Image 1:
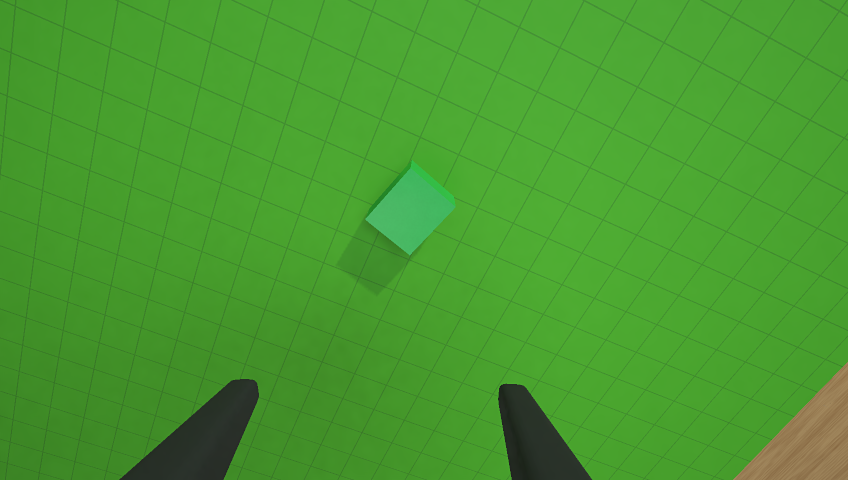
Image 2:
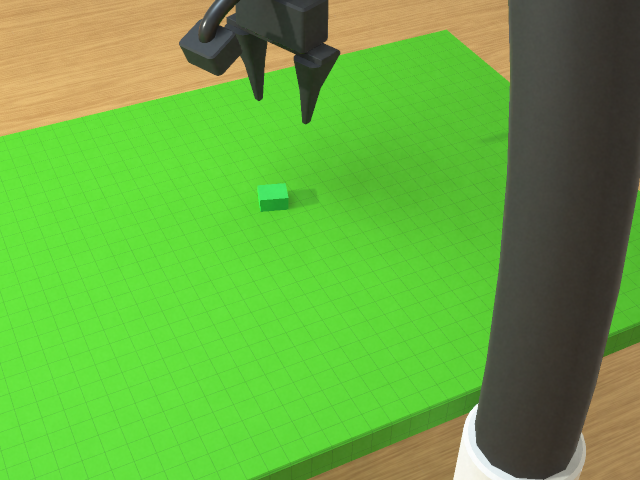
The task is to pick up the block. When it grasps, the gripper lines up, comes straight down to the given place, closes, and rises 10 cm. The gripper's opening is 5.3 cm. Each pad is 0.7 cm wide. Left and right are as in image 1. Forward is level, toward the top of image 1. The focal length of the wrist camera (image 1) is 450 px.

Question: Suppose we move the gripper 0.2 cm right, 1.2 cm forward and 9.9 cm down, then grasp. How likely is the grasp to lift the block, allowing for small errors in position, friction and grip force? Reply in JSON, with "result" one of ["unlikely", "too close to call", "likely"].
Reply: {"result": "likely"}

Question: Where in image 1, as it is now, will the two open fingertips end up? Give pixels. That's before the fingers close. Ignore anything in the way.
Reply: (342, 202) and (470, 204)

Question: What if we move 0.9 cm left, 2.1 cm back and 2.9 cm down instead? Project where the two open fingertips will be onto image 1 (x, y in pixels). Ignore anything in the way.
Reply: (273, 379) and (450, 383)

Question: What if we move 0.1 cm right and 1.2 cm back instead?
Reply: (268, 429) and (498, 433)

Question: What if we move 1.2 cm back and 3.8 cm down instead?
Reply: (307, 336) and (479, 339)

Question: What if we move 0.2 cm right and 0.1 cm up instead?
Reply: (267, 393) and (510, 397)

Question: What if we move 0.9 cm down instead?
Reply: (271, 363) and (493, 367)

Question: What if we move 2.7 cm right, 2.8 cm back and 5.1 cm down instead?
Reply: (396, 353) and (548, 355)
